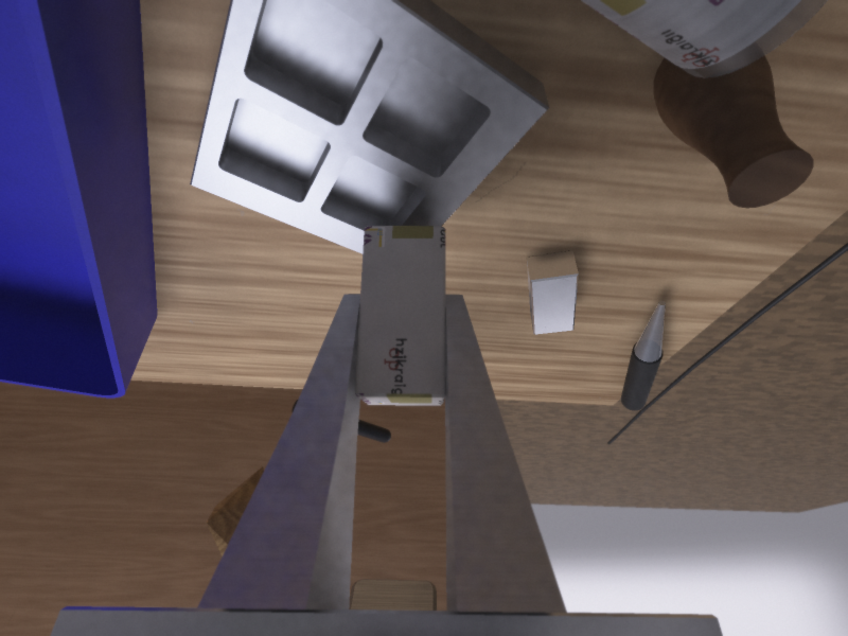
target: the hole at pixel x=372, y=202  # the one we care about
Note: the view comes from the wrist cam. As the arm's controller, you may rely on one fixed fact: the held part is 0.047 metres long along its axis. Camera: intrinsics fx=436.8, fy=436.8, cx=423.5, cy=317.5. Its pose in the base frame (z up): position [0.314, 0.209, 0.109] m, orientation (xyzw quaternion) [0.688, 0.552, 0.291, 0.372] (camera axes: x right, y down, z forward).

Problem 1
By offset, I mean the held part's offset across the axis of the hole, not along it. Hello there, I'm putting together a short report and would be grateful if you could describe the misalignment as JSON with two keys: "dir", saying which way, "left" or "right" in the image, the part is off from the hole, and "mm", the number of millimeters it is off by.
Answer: {"dir": "right", "mm": 10.9}
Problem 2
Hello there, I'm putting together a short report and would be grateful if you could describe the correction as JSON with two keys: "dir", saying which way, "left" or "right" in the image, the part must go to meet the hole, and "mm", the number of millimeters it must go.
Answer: {"dir": "left", "mm": 10.9}
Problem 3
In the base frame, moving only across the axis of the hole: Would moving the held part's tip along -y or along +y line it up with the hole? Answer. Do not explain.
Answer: -y
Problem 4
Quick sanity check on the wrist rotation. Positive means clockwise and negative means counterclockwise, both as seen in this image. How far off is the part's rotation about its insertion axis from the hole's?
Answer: -32.4°
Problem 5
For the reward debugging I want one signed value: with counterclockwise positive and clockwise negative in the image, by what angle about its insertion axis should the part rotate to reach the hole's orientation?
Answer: -32.4°
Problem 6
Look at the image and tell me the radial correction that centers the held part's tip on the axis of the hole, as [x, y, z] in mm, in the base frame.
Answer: [-11.4, -7.5, 0.0]
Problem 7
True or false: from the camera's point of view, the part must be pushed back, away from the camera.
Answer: False
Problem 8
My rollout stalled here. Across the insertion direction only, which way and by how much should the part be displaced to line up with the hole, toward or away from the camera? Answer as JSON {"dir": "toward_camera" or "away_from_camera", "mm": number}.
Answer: {"dir": "toward_camera", "mm": 8.2}
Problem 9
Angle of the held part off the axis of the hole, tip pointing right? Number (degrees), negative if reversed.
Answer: -1.9
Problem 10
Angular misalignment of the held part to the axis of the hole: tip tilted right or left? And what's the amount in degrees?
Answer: left, 1.9°
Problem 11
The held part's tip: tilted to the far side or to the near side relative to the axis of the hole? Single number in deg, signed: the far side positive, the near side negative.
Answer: -16.9
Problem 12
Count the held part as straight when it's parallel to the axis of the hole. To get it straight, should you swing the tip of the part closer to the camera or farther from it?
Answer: farther
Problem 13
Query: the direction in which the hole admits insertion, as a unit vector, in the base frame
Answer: [0.00, 0.00, -1.00]
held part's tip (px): (406, 243)
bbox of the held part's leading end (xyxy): [366, 225, 443, 258]
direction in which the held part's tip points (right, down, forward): [0.01, -0.96, 0.29]
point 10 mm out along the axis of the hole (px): (369, 226)
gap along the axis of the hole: 6.9 mm
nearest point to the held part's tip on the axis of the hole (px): (370, 219)
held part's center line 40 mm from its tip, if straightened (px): (401, 362)
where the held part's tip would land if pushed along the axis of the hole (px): (407, 226)
